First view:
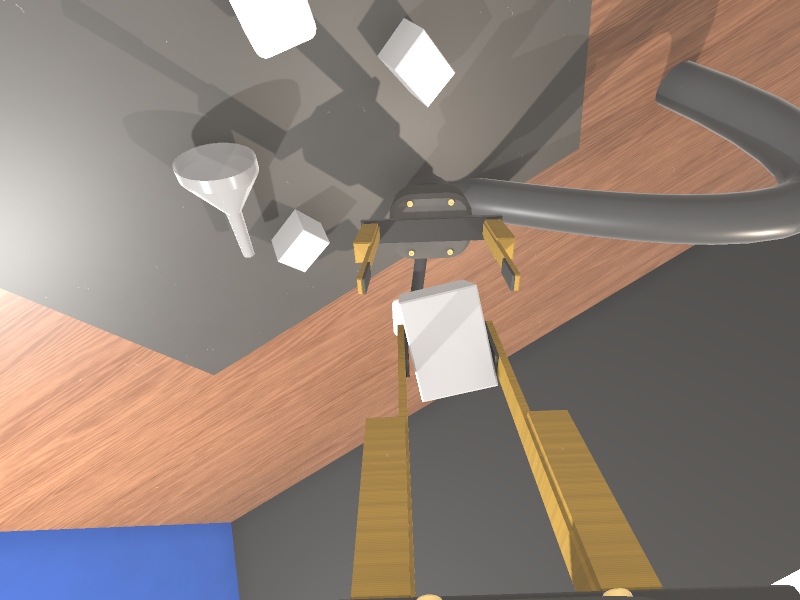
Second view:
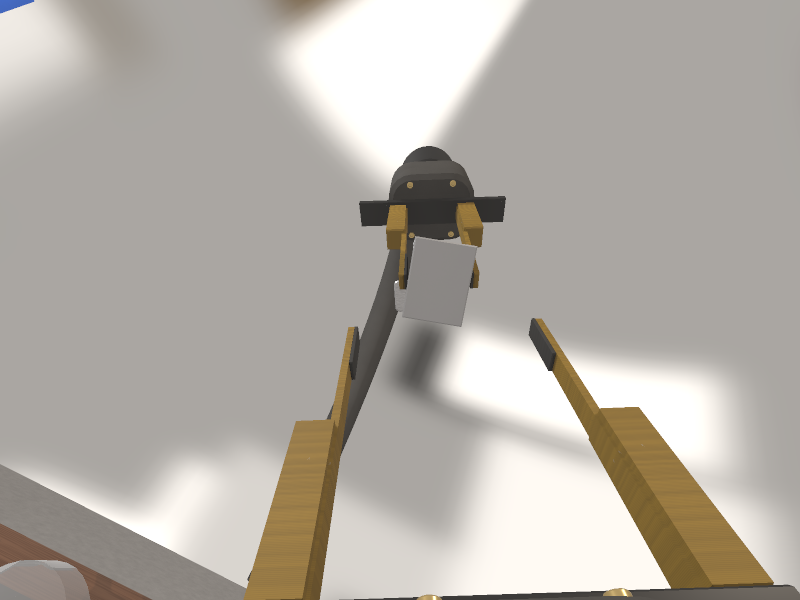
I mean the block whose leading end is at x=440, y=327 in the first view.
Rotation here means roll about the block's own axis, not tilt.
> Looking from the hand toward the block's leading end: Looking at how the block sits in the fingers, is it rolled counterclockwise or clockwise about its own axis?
Counterclockwise
